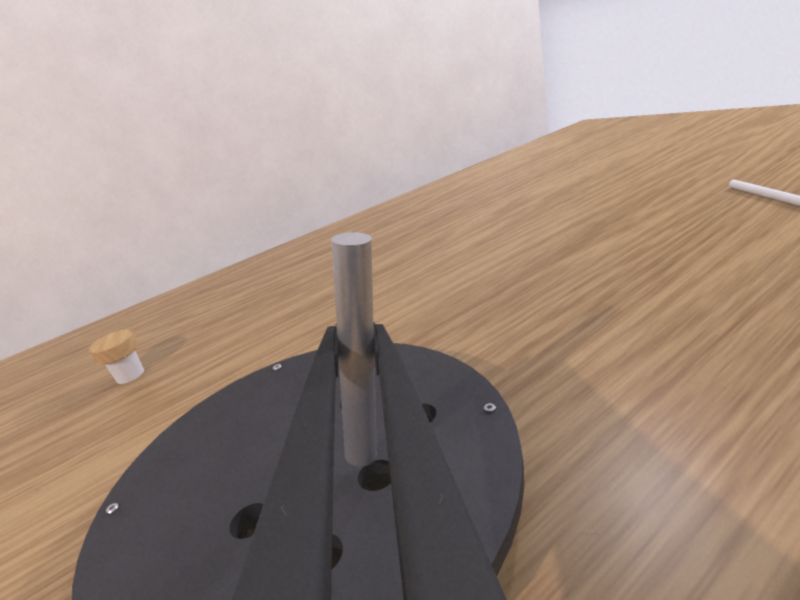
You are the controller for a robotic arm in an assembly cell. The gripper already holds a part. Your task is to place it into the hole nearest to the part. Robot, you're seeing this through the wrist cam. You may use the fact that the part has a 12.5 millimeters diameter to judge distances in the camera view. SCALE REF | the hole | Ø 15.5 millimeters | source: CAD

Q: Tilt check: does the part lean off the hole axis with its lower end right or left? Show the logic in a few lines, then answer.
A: Lower end at x=360, y=454
50 mm back along its center line: x=356, y=344
If it were straight, that would be at x=324, y=347
The difference has a component of 31.0 px right
At about 2.92 px/mm, that's 31.0 / 2.92 = 10.6 mm
Its upper end leans asin(10.6 / 50) = 12° that way, so its lower end points left
Answer: Left
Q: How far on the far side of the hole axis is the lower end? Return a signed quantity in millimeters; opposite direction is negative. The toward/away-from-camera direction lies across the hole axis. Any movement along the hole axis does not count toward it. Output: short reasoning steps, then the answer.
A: Lower end at x=360, y=454, hole at x=376, y=474
Gap along the axis ≈ 7.7 mm
Pushed straight in, it lands at x=365, y=468
Its miss has a component of 9.7 px away from the camera
Scale that way ≈ 1.85 px/mm
Offset = 9.7 / 1.85 = 5.2 mm
Answer: 5.2
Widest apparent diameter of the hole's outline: 40 px
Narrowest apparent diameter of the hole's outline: 29 px
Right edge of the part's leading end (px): x=376, y=451
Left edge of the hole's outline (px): x=357, y=482
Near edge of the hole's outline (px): x=381, y=489
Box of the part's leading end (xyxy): [344, 443, 376, 466]
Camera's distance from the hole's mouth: 19.6 cm
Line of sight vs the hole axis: 46 deg
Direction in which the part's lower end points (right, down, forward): [0.01, 0.90, 0.44]
